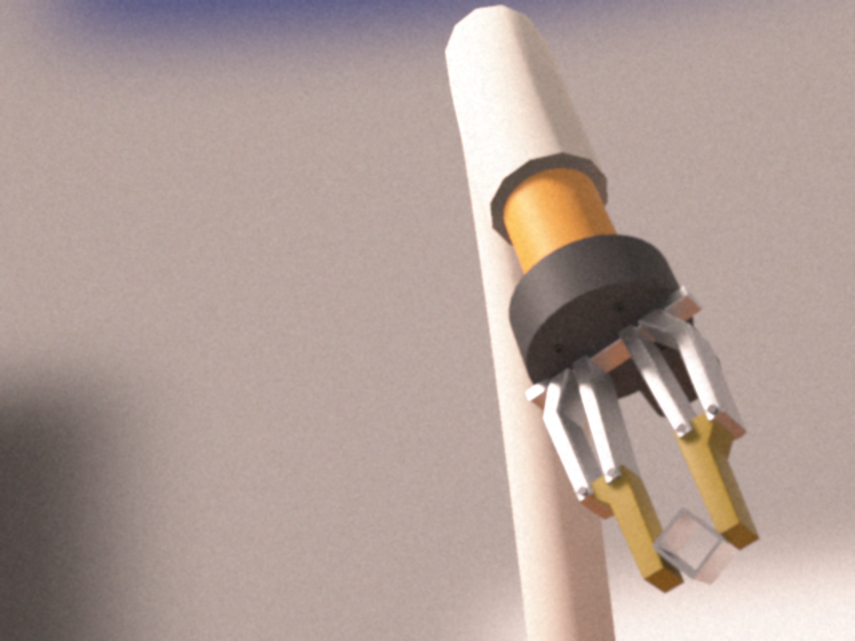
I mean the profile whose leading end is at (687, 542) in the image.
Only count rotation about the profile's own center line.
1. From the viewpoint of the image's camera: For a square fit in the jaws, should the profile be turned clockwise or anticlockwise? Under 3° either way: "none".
clockwise

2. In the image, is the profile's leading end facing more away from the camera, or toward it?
toward

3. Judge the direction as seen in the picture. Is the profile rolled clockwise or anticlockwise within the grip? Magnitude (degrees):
anticlockwise, 23°

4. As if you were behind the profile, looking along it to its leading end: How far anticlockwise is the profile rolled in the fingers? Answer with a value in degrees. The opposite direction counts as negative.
-23
